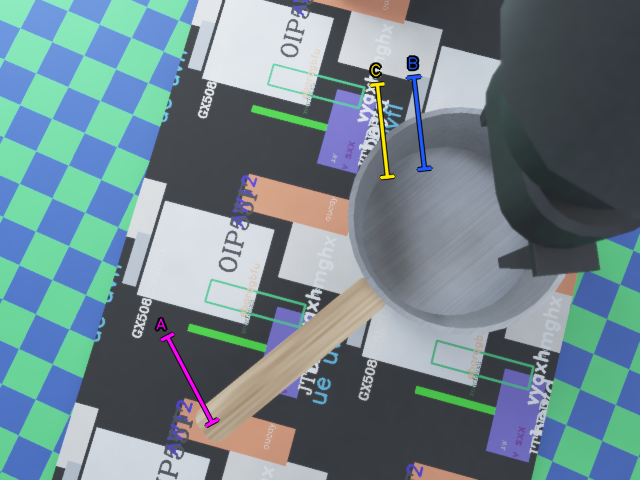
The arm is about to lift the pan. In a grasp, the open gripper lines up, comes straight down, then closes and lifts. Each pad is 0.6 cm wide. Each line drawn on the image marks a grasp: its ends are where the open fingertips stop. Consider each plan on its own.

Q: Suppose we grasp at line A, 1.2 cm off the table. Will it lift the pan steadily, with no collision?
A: No.

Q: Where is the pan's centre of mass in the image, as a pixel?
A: (440, 235)

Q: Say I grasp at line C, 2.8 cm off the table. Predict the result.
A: It swings in the fingers, since they grip too far from its center of mass.
